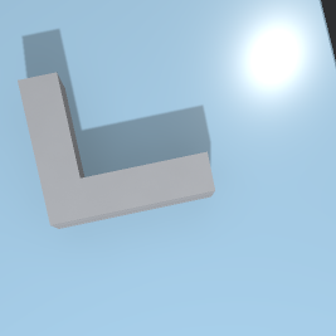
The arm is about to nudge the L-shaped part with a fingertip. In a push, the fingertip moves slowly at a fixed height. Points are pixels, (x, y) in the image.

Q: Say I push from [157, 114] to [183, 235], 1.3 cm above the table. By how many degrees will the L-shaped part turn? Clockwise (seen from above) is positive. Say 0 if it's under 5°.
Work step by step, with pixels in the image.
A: In the image, it goes mostly down.
The center of mass is at [100, 170].
The push's line passes right of the center of mass.
Pushing down, right of the center of mass, turns it clockwise.
Answer: 45
